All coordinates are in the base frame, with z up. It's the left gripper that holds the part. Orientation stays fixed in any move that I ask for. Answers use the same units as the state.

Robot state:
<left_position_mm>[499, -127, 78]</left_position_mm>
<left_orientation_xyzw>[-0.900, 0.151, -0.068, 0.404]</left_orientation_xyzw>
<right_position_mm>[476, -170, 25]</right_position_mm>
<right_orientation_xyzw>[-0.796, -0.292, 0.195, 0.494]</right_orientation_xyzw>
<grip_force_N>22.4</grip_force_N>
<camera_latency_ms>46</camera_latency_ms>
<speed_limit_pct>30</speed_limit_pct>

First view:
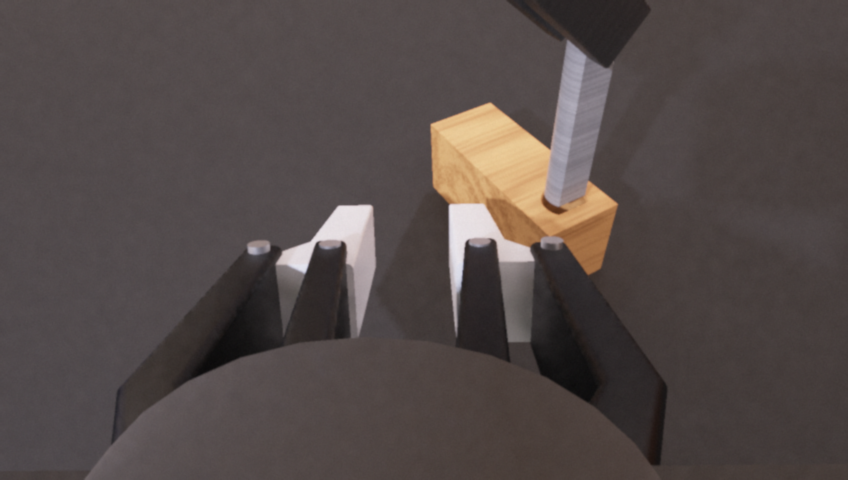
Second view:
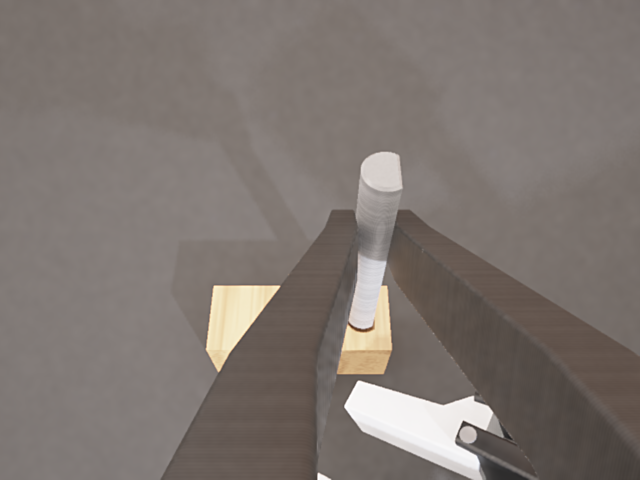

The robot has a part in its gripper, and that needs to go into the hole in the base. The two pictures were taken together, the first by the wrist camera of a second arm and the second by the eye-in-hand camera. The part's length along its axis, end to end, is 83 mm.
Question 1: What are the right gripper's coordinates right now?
[476, -170, 25]
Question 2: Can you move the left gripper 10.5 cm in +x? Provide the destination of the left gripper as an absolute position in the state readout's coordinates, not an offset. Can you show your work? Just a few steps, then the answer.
Now at [499, -127, 78]
Move by [105, 0, 0]
x: 499 + 105 = 604
y: -127 + 0 = -127
z: 78 + 0 = 78
Final answer: [604, -127, 78]
